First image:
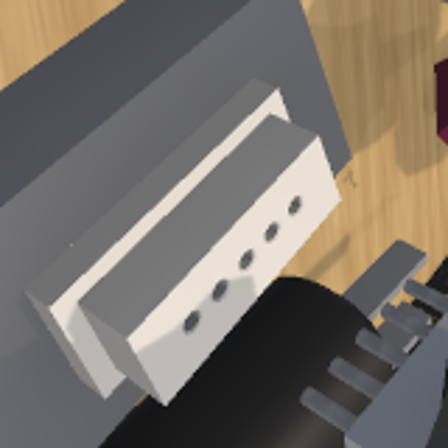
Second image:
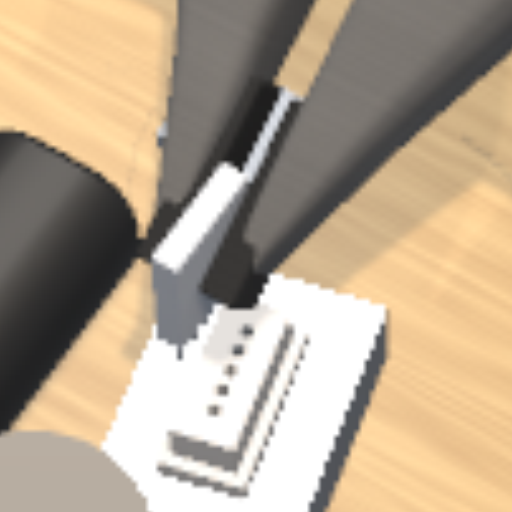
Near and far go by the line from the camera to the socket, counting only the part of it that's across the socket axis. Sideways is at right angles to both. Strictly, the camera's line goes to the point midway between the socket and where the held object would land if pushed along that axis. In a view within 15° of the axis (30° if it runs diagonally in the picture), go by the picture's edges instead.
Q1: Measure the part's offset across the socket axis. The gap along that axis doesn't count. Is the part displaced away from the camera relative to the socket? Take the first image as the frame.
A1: Yes
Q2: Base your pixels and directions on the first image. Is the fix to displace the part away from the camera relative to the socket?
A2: No
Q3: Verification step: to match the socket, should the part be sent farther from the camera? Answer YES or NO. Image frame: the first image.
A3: NO
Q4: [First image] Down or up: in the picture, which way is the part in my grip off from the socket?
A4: down
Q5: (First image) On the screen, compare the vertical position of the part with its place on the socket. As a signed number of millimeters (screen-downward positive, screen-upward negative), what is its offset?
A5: +0.7 mm
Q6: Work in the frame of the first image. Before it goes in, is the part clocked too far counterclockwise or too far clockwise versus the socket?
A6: clockwise
